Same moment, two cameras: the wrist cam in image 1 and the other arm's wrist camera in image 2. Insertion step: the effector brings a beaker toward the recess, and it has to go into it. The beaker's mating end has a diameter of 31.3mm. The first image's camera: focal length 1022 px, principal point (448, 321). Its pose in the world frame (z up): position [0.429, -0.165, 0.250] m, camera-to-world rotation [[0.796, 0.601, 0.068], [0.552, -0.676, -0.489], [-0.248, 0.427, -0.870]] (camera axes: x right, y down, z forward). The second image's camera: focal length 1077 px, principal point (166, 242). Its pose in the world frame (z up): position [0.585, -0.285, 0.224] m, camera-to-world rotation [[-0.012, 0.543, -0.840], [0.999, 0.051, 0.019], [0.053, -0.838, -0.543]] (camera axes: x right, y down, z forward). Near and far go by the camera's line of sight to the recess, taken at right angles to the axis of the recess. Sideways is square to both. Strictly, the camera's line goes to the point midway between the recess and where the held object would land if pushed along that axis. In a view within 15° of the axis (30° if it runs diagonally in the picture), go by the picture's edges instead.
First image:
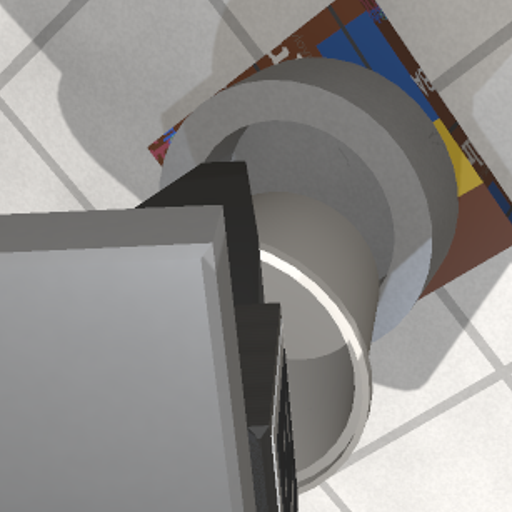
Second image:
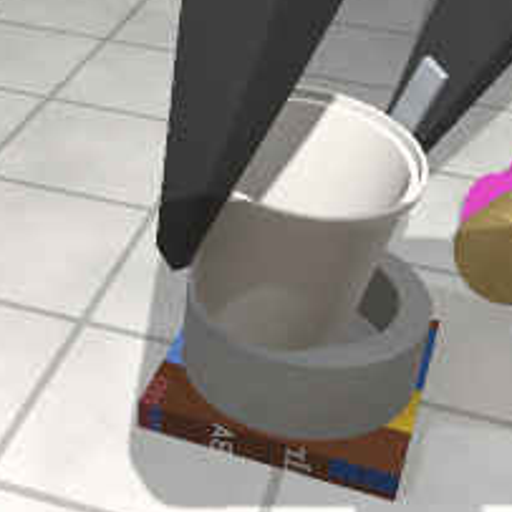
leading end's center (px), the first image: (288, 280)
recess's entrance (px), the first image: (291, 225)
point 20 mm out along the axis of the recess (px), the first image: (240, 272)
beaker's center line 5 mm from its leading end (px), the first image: (280, 292)
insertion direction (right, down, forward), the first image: [0.25, -0.43, 0.87]
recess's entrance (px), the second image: (308, 289)
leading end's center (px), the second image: (272, 293)
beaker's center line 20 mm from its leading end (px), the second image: (291, 211)
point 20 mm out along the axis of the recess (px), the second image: (322, 203)
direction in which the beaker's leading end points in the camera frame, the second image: [-0.11, 0.78, 0.62]
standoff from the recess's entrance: 1.9 mm
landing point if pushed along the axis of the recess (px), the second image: (271, 301)
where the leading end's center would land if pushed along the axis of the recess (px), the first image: (292, 275)
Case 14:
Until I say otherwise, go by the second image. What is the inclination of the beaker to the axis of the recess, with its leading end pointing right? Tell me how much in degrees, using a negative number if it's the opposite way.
-4
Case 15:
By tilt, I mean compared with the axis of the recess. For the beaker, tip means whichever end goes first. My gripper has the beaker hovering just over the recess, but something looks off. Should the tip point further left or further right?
Further right.
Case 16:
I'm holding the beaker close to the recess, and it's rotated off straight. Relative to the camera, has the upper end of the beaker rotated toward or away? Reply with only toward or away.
toward
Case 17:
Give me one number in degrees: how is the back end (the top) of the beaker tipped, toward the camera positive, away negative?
+5°
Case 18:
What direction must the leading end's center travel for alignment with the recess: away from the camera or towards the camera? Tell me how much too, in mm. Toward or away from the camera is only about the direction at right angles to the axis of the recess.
6.0 mm away
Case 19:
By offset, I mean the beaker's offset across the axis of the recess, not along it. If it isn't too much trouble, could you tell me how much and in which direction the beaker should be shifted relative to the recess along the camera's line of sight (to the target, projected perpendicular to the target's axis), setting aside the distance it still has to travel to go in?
6.0 mm away from the camera
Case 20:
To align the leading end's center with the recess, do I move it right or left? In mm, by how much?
6.9 mm right
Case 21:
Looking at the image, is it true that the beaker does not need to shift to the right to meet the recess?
No
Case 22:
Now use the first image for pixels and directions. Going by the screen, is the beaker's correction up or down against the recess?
The correction is up on the screen.
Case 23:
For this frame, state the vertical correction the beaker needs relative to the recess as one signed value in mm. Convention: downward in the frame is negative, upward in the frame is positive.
+6.1 mm
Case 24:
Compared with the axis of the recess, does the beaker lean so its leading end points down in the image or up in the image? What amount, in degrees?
5 degrees up
